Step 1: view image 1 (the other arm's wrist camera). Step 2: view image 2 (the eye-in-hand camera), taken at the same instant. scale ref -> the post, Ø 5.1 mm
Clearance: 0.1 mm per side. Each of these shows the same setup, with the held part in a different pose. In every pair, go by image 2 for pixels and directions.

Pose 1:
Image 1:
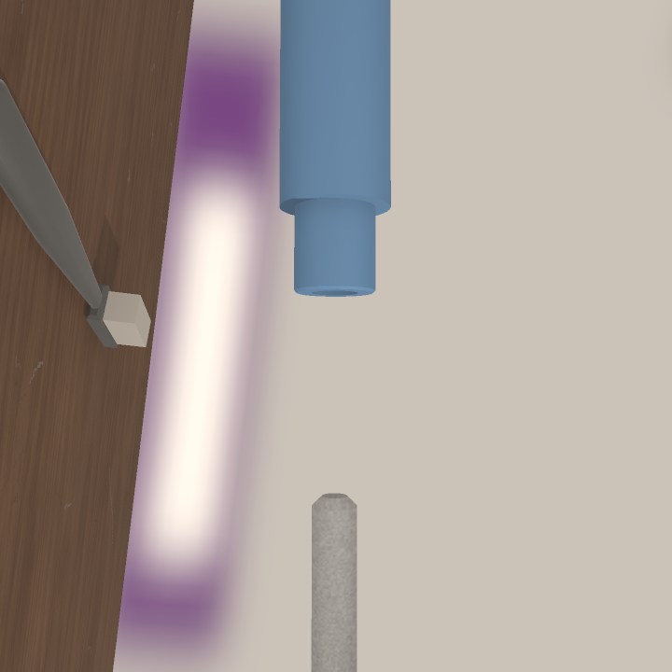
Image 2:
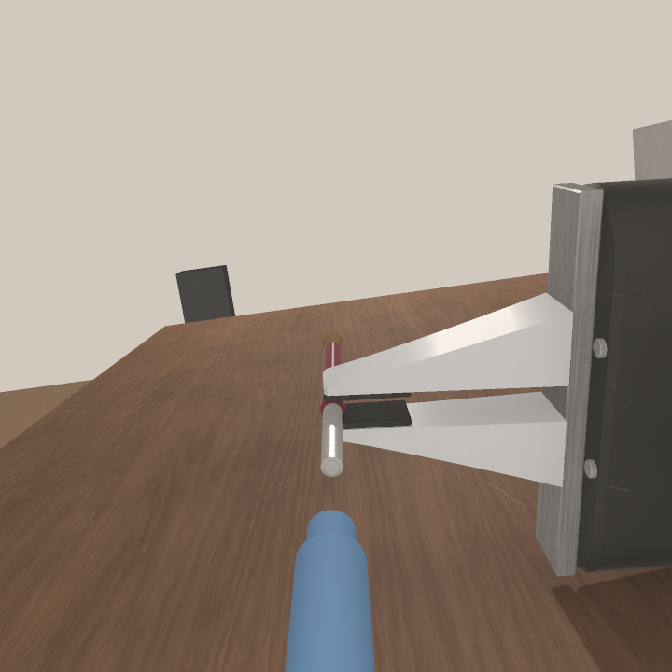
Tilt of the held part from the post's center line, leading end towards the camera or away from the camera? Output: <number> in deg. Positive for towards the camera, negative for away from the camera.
0

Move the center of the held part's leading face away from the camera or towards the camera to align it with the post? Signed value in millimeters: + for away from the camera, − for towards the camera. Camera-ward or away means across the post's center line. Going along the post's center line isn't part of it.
0.0

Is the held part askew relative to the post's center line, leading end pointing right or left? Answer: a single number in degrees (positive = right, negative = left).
0
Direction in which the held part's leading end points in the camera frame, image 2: [0.00, -0.31, 0.95]
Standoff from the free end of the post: 23.0 mm

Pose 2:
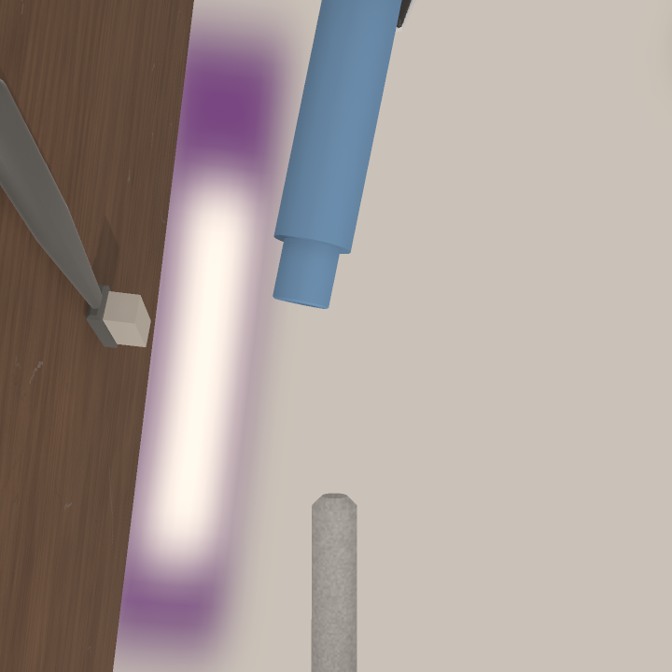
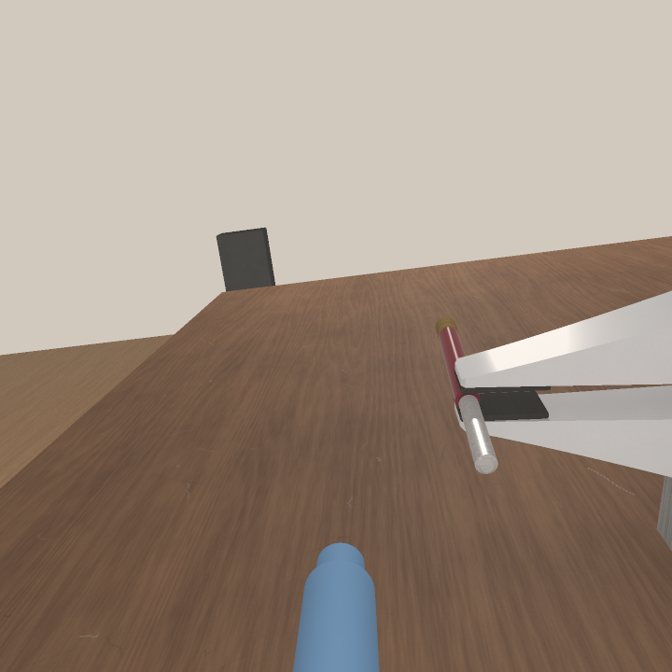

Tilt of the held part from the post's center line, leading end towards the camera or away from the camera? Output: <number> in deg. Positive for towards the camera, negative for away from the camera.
-11

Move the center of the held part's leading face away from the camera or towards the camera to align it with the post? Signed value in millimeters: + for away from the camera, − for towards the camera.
-3.1

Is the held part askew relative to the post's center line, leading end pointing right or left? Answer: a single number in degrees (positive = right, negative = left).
-3
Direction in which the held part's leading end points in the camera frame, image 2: [0.03, -0.17, 0.98]
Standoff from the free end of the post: 24.4 mm

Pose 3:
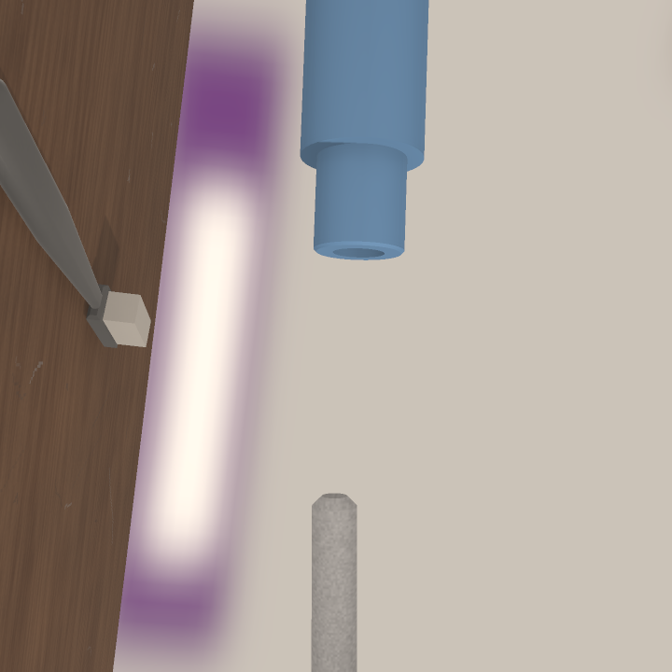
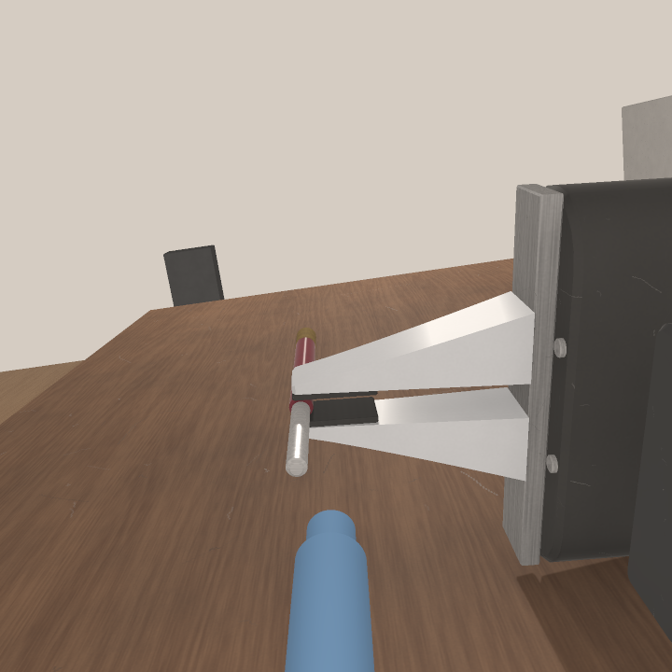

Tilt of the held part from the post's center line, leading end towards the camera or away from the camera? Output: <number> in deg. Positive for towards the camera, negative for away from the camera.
-2

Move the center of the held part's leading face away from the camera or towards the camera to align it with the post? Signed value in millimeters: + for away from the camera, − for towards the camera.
+3.2

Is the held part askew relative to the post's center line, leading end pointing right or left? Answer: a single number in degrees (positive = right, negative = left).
+1
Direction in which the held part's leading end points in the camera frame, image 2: [0.00, -0.31, 0.95]
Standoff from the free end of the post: 26.3 mm

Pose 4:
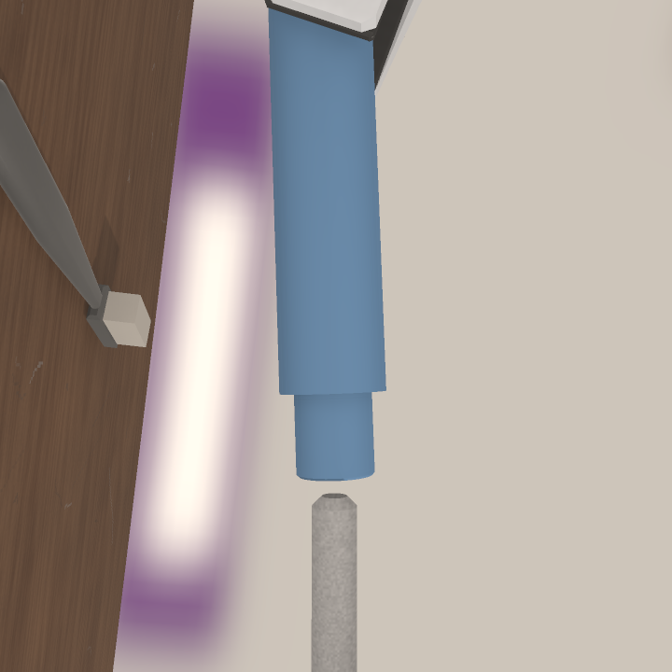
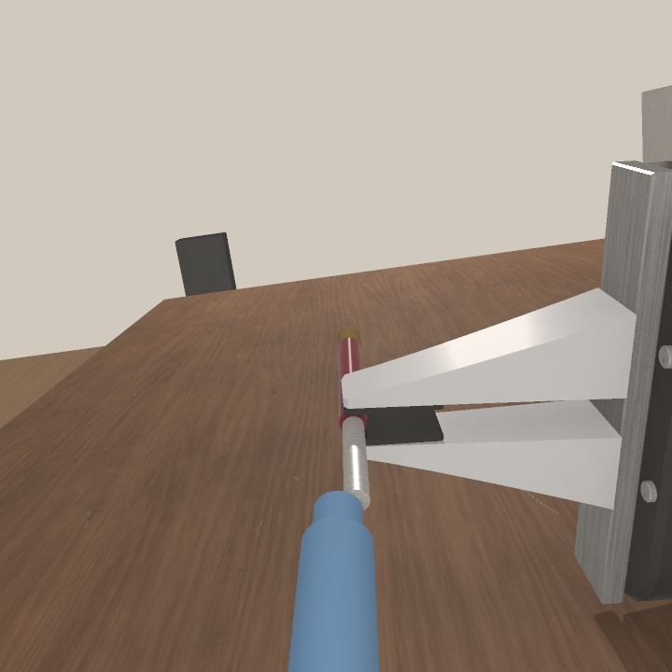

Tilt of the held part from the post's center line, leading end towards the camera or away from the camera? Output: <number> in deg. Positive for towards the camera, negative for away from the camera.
+2

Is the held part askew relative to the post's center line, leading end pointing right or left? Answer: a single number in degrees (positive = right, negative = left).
+1
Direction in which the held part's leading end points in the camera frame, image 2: [0.02, -0.39, 0.92]
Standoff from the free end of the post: 1.7 mm

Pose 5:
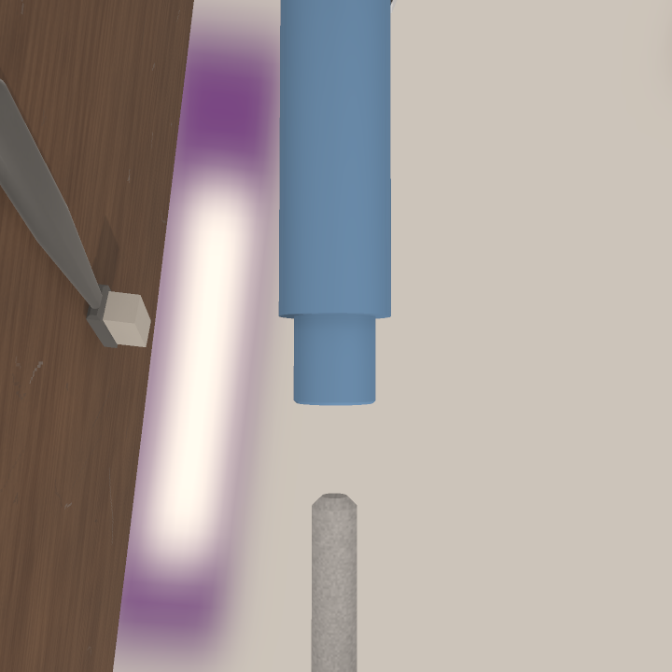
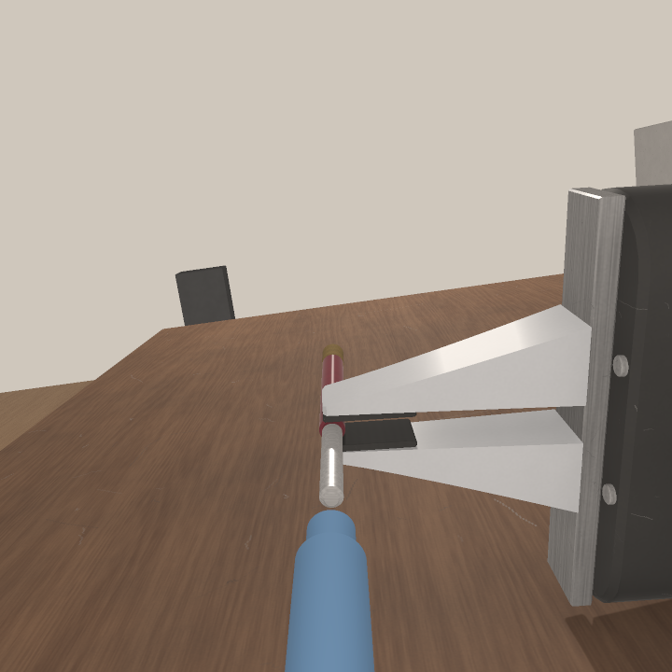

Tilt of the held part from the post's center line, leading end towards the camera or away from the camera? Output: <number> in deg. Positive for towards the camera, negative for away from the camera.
0

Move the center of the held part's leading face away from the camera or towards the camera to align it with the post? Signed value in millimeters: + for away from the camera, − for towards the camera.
0.0

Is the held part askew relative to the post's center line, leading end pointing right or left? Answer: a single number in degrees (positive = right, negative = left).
0
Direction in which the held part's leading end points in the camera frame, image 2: [0.00, -0.31, 0.95]
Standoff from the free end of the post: 10.5 mm

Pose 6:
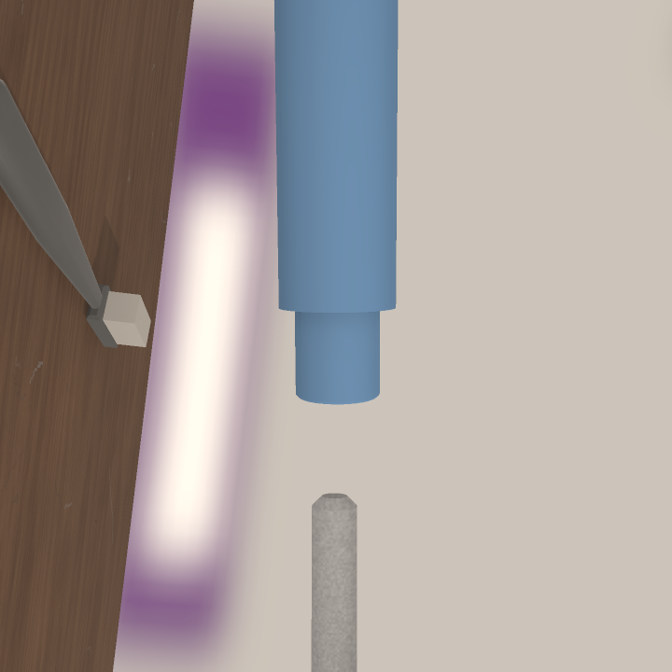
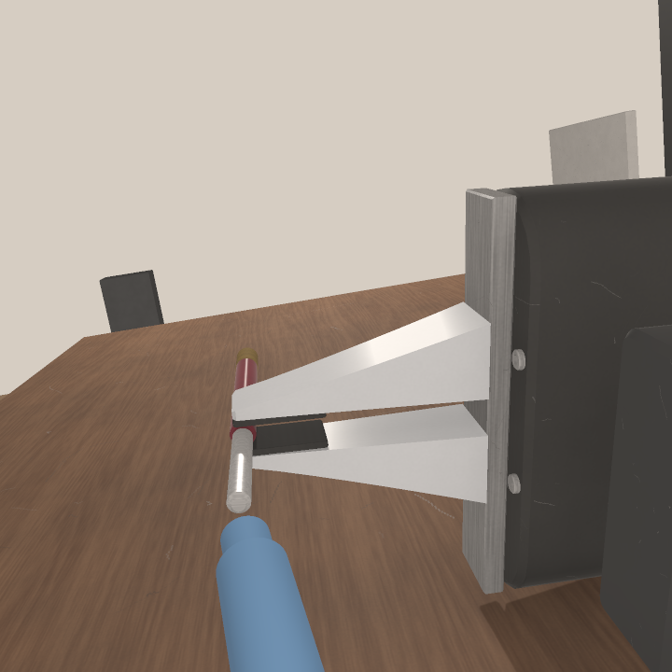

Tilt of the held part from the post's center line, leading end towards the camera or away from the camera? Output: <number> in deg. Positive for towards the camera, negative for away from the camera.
-1

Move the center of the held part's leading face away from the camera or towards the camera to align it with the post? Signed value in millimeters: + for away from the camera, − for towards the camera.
+0.6

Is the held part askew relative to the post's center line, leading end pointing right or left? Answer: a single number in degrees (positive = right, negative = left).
-9
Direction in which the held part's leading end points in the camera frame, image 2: [-0.26, -0.30, 0.92]
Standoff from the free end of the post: 11.4 mm
